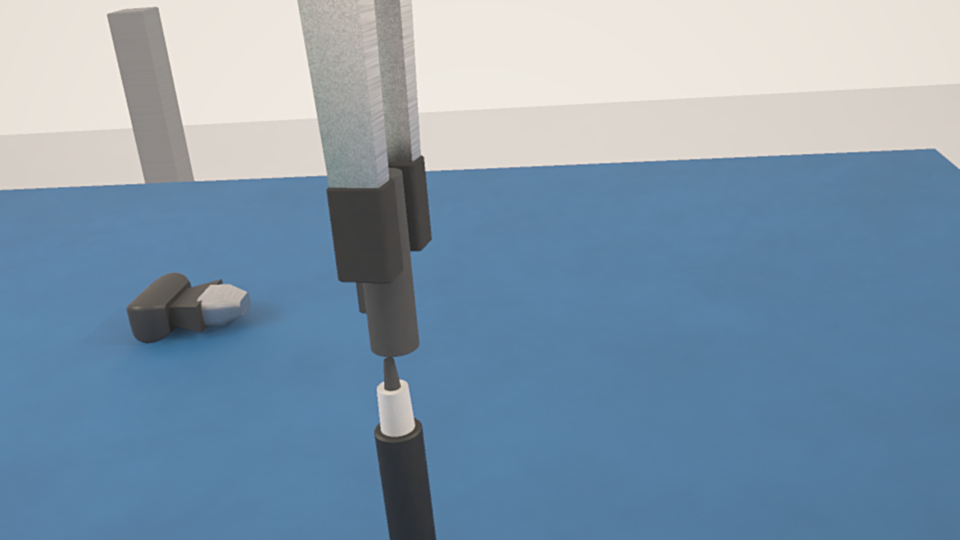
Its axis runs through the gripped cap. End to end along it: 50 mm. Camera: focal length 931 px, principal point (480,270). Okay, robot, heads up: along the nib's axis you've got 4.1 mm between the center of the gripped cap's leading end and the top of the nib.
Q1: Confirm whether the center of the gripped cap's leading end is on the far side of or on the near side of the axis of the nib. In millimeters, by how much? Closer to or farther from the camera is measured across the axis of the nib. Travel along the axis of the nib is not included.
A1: Near side, 1 mm
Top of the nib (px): (388,359)
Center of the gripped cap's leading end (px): (395,346)
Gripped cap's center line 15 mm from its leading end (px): (389,297)
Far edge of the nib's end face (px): (388,357)
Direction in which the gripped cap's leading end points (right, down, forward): [0.07, 0.94, 0.35]
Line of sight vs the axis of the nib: 63.0 degrees
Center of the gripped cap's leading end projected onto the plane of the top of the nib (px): (397,359)
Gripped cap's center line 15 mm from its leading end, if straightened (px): (388,298)
